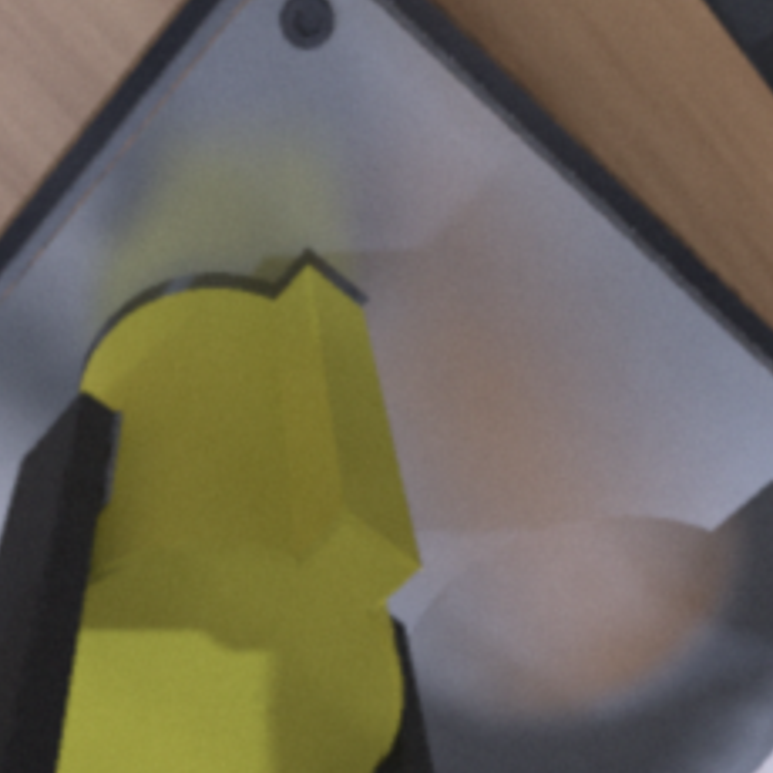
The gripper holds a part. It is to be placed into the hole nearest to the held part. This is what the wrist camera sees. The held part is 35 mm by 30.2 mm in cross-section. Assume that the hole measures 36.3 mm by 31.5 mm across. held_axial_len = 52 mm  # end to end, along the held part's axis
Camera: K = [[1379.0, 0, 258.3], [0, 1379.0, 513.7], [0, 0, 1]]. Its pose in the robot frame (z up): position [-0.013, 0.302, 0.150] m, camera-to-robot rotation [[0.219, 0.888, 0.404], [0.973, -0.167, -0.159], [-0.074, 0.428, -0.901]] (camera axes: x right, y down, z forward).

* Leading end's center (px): [215, 415]
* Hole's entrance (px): [216, 404]
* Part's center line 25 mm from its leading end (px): [213, 530]
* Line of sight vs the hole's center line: 26°
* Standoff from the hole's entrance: 3.2 mm
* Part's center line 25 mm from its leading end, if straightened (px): [213, 530]
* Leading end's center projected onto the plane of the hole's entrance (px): [215, 402]
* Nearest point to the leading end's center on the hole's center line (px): [216, 417]
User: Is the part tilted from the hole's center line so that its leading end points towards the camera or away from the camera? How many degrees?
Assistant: 0°
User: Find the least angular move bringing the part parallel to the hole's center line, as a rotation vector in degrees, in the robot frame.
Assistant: [0, 0, 0]
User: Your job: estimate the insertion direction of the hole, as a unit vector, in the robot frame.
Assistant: [-0.10, -0.07, -0.99]
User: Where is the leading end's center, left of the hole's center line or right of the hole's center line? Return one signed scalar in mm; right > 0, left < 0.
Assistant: -0.2
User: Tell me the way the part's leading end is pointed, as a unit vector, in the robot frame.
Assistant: [-0.10, -0.07, -0.99]
